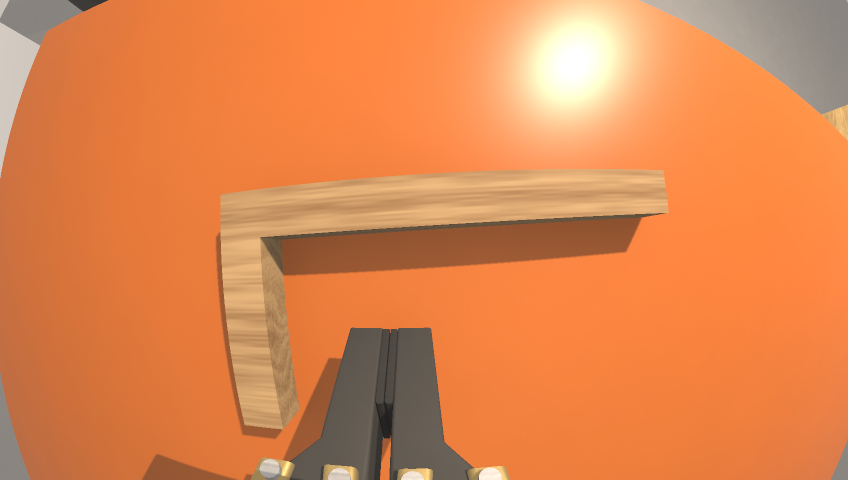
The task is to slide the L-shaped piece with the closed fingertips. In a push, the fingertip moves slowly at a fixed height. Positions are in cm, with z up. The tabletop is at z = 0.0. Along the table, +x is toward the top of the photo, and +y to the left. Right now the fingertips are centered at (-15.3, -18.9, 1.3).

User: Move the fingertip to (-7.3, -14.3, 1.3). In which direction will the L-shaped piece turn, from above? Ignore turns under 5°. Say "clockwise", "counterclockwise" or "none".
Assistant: clockwise
